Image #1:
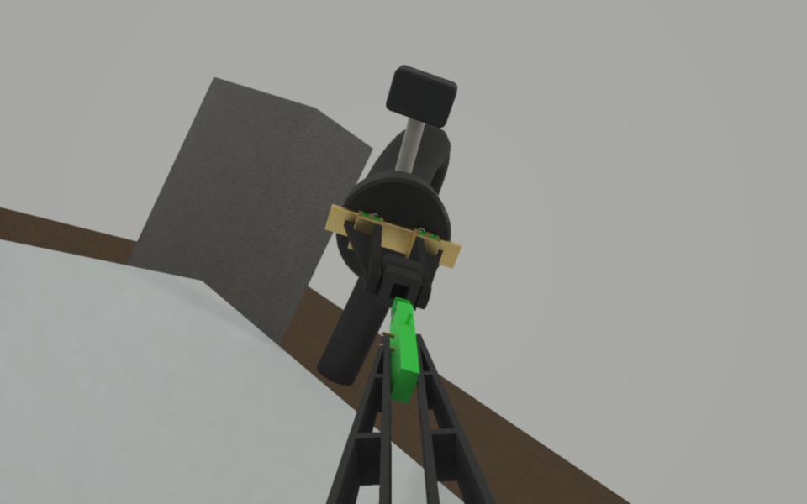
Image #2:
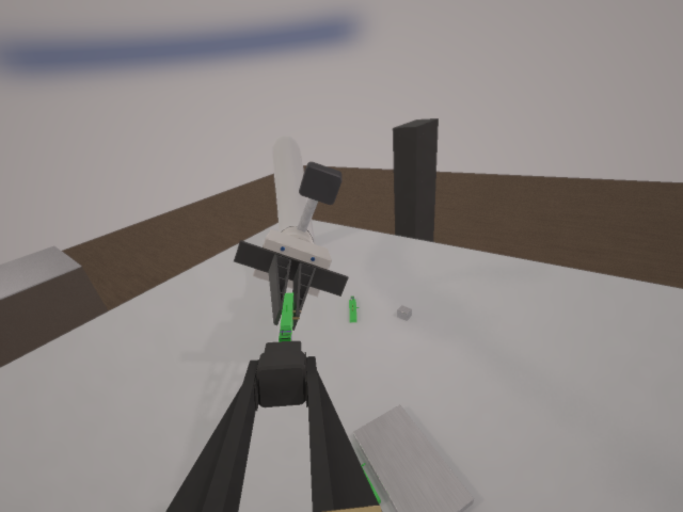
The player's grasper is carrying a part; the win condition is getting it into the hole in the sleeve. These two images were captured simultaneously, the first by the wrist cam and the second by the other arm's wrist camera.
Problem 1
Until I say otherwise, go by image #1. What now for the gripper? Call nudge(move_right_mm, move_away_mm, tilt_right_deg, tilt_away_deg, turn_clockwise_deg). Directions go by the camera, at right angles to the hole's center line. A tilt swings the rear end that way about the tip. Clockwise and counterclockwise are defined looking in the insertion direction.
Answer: nudge(-0.1, -0.4, 1, 0, 0)
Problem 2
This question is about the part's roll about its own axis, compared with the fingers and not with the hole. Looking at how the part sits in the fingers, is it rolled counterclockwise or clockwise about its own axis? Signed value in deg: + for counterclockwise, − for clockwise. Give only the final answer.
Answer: -21
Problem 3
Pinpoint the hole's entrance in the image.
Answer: [399, 292]
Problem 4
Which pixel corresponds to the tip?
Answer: [400, 305]
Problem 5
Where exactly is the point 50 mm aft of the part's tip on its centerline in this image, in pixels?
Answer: [403, 364]
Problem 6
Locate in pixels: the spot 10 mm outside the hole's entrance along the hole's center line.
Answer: [399, 301]
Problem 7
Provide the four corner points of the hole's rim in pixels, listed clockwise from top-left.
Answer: [394, 283], [409, 287], [404, 302], [388, 297]
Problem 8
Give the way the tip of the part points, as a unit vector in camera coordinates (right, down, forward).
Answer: [-0.03, -0.31, 0.95]
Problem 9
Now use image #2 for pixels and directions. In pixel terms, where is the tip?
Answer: [284, 343]
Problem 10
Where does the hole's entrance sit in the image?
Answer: [284, 356]
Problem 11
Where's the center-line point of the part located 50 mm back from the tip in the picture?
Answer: [288, 307]
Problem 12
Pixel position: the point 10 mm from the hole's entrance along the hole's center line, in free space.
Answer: [285, 346]
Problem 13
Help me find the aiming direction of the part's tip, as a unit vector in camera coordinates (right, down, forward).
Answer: [0.09, 0.22, -0.97]
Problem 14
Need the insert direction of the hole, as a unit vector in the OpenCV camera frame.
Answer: [0.10, 0.23, -0.97]
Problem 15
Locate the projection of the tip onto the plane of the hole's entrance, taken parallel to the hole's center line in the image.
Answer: [283, 357]
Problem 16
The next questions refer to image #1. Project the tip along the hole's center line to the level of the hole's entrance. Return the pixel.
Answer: [399, 293]
